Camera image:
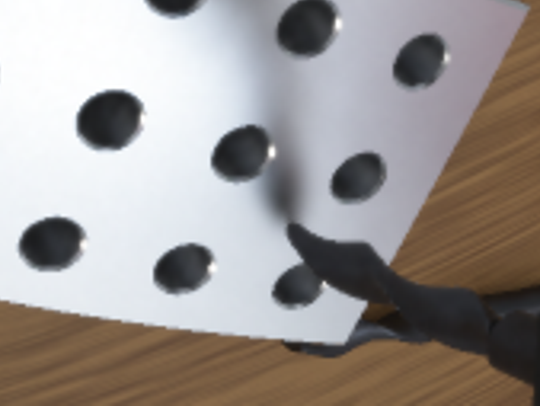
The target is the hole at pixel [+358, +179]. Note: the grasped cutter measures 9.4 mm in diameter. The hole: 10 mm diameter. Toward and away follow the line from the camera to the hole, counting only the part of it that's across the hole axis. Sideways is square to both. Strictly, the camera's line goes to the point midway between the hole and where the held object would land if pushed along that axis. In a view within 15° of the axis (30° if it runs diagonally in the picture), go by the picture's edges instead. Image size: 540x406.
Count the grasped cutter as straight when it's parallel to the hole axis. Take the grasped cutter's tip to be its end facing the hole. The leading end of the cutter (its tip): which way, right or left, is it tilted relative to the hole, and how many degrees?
Left, 16°

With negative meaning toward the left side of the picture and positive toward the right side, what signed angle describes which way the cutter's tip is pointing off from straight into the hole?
-16°

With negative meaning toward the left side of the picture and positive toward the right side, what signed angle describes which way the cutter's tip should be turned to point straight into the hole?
+16°

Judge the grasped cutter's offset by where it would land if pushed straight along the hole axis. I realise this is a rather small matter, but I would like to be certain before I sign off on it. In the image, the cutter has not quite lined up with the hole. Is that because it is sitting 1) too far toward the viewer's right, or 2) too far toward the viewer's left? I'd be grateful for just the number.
2

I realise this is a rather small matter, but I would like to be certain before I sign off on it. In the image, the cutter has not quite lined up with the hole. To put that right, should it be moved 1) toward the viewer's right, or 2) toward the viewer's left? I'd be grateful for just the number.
1

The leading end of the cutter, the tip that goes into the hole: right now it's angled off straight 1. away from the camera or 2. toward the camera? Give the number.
1

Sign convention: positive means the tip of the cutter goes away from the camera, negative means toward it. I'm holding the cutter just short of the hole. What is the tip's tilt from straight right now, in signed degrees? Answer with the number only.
9

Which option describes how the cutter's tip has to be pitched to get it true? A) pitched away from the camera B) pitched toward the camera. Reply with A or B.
B
